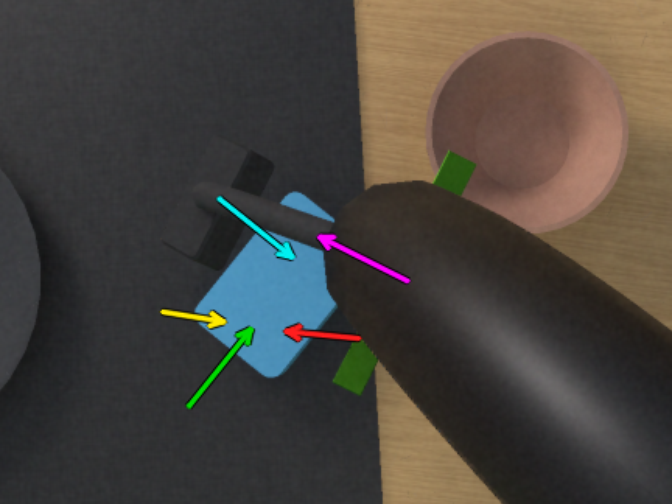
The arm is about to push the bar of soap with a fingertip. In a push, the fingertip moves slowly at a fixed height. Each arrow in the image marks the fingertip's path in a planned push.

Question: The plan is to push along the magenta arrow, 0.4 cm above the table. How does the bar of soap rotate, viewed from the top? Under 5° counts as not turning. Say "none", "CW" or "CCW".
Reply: CCW
